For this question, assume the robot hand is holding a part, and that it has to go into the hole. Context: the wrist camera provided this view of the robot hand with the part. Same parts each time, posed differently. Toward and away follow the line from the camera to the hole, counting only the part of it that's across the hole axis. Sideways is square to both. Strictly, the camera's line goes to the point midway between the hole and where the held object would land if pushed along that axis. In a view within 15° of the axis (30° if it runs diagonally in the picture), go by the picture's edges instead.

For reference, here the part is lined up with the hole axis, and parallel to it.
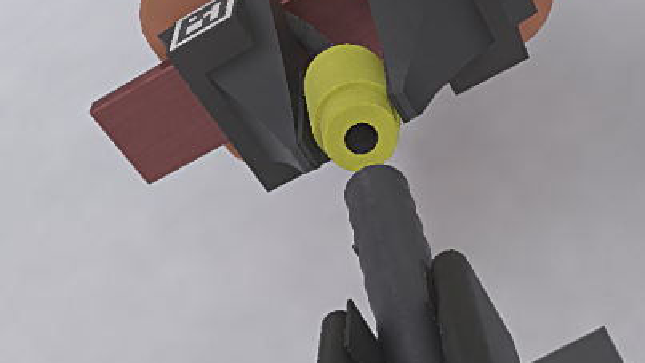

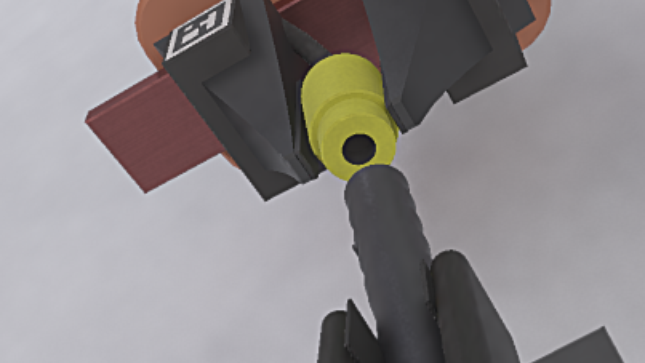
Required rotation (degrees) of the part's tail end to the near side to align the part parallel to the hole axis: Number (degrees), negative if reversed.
0
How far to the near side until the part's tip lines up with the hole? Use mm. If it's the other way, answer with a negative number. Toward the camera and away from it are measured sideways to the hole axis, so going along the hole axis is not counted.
-1
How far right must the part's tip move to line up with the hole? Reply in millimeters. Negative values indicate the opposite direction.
-1
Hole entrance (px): [359, 149]

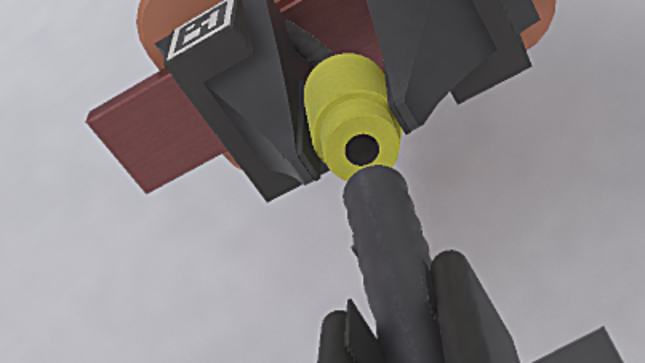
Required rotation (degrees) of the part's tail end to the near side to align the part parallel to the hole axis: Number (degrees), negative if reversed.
0
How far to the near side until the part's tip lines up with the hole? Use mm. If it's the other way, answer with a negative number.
0
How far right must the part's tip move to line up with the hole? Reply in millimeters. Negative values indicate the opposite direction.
0
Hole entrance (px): [362, 150]

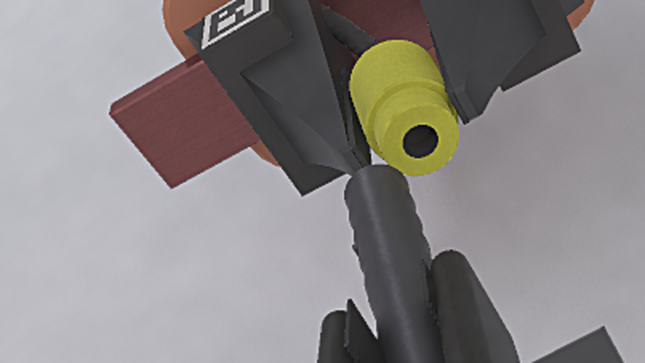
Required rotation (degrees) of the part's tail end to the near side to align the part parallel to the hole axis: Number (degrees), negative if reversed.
-1
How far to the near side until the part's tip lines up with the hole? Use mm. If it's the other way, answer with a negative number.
1
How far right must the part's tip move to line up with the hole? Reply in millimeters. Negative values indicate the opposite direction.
10
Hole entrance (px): [420, 141]

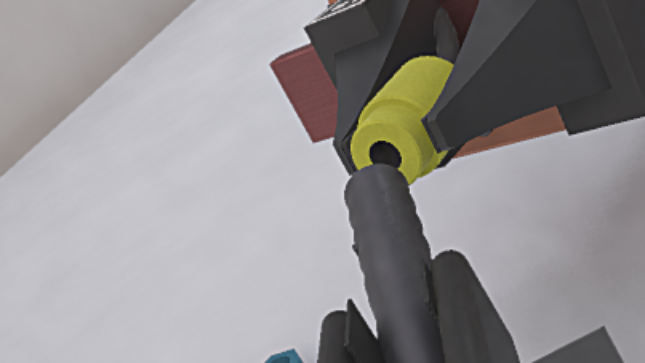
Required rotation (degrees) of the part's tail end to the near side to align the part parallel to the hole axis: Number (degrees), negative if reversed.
-21
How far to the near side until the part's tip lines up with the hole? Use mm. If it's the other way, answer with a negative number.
-2
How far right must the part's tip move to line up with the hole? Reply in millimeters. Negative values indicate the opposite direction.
-1
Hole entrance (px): [385, 156]

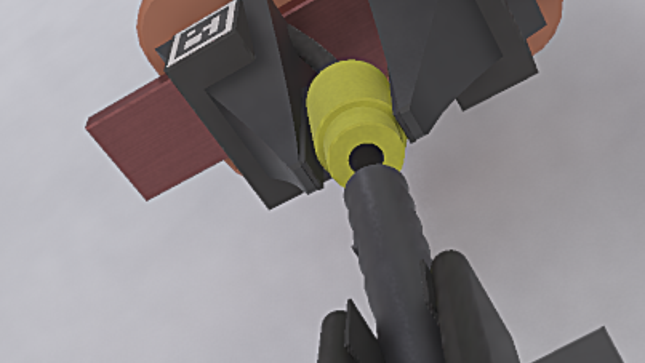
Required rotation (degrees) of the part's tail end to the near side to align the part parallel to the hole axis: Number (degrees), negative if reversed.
0
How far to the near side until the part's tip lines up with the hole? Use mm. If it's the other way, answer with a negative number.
0
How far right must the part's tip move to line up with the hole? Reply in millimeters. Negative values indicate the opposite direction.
0
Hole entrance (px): [366, 159]

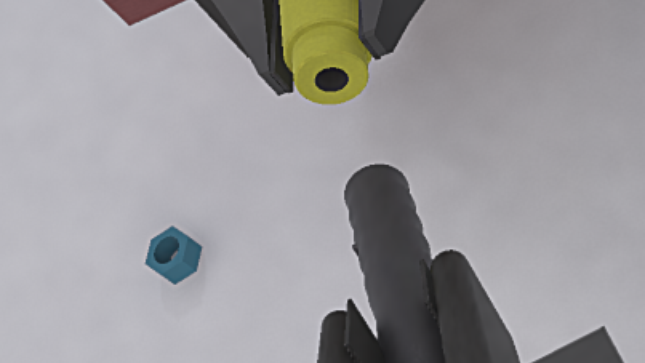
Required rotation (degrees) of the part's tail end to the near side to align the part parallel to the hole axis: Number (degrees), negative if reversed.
-22
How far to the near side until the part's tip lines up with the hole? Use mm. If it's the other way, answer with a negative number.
-2
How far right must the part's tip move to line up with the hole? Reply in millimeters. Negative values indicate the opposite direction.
-5
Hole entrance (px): [331, 80]

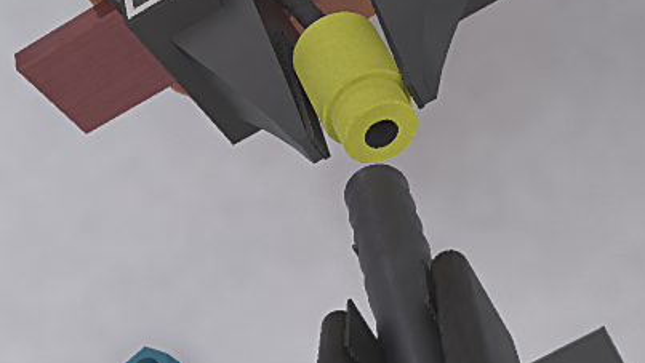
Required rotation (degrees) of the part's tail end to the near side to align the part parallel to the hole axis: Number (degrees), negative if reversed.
-19
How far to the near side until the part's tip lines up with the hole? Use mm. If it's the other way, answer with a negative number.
0
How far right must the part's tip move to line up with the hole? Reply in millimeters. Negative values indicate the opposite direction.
5
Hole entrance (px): [381, 134]
